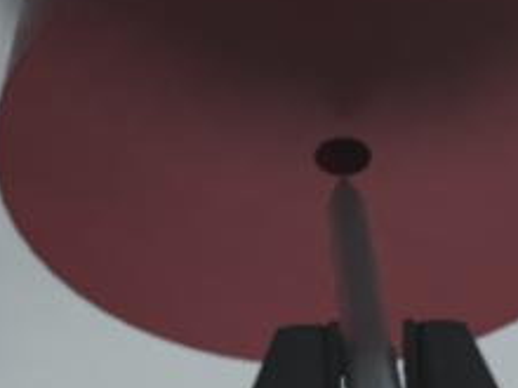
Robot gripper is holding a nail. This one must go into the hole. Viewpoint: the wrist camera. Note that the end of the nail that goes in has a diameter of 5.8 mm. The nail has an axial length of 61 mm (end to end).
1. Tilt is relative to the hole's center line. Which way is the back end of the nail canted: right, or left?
It's canted right.
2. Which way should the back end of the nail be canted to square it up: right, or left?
It should be canted left.
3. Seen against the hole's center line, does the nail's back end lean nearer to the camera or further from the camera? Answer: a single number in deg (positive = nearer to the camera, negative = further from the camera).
+18
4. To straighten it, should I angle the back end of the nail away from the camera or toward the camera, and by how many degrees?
Away from the camera, 18 degrees
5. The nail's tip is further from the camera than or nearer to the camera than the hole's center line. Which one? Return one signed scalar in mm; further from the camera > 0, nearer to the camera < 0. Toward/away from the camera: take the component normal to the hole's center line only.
-4.4
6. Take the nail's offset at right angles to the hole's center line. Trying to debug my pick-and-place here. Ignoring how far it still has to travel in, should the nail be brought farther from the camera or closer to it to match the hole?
Farther
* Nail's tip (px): (342, 177)
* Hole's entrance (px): (342, 157)
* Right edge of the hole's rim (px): (371, 156)
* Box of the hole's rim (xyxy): [314, 137, 371, 176]
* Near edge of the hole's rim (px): (342, 137)
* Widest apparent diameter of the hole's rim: 58 px
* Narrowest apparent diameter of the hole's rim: 39 px
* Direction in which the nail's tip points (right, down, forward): [-0.06, -0.59, 0.80]
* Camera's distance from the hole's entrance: 15.4 cm
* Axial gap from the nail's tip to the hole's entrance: 7.6 mm
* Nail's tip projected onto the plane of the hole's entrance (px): (341, 134)
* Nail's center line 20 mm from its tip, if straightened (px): (343, 301)
